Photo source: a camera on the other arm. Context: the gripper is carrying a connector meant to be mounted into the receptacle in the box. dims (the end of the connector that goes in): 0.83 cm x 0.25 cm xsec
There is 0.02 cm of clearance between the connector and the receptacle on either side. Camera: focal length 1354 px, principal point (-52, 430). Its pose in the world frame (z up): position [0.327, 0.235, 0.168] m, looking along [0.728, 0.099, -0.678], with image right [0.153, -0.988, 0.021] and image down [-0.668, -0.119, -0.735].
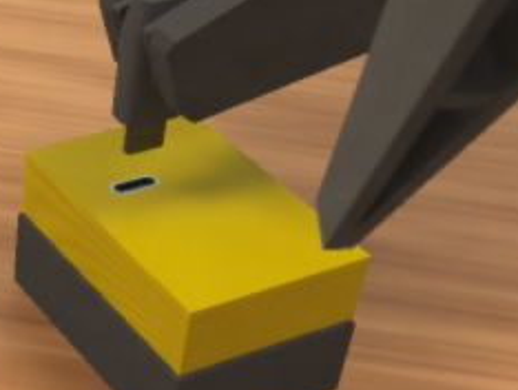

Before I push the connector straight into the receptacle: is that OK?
Not yet. Shift the connector 0.6 mm left and 0.9 mm away from the camera. Then push it straight in.
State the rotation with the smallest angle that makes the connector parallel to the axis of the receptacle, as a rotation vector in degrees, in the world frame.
[0, 0, 0]
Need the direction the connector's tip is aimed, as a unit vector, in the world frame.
[0.00, 0.00, -1.00]
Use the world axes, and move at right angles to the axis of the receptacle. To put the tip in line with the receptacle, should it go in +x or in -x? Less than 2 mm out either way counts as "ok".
ok
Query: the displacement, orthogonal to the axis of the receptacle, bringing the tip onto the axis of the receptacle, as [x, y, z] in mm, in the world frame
[0.9, 0.6, 0.0]
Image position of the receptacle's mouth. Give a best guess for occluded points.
(134, 184)
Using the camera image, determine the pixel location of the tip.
(142, 148)
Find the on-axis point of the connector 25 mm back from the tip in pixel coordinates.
(160, 18)
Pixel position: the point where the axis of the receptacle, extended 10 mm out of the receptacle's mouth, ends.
(140, 137)
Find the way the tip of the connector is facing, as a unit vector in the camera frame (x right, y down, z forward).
[-0.02, 0.73, 0.68]
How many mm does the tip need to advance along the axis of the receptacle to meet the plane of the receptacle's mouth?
8.3 mm
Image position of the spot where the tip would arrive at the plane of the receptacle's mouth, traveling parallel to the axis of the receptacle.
(137, 187)
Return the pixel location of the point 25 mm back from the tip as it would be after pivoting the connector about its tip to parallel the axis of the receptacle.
(160, 18)
